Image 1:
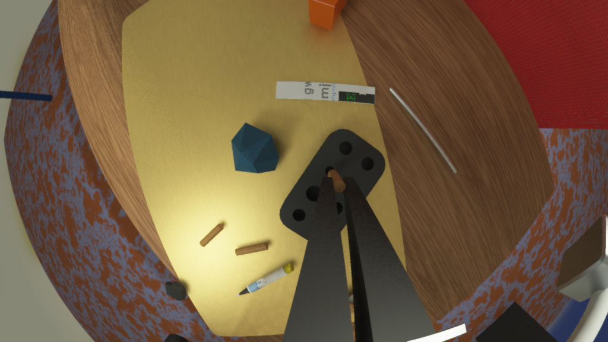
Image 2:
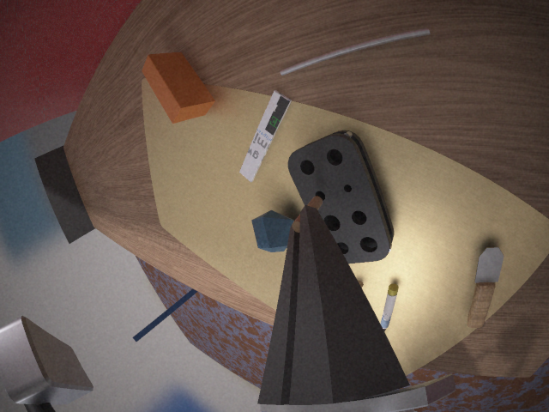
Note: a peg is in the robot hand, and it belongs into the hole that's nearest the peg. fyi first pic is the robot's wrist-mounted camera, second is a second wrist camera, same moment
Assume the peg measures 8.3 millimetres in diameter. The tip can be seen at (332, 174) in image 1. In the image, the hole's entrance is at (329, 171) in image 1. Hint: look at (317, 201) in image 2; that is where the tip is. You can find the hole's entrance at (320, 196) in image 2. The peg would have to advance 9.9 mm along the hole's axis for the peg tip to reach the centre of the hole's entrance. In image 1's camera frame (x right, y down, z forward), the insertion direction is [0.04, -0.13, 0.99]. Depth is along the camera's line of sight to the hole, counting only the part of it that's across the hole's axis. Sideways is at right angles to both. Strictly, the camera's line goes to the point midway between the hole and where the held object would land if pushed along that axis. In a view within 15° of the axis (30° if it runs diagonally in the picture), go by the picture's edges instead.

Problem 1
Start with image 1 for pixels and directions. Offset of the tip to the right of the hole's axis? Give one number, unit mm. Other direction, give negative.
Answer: 2
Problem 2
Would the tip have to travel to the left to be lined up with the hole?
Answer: Yes
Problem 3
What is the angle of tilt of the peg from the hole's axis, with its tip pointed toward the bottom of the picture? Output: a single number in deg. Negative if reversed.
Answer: -5
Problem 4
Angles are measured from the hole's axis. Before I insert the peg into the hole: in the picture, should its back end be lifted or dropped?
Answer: Lifted
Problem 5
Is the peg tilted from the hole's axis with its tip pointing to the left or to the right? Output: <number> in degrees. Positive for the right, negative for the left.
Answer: -3
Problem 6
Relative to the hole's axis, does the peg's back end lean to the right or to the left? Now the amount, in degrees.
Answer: Right, 3°
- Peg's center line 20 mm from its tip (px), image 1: (336, 180)
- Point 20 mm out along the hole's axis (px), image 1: (331, 174)
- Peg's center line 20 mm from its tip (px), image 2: (307, 213)
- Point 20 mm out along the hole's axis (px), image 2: (309, 207)
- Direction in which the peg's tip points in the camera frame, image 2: [0.50, -0.46, 0.74]
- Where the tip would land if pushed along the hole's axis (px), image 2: (322, 195)
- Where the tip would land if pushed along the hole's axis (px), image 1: (331, 172)
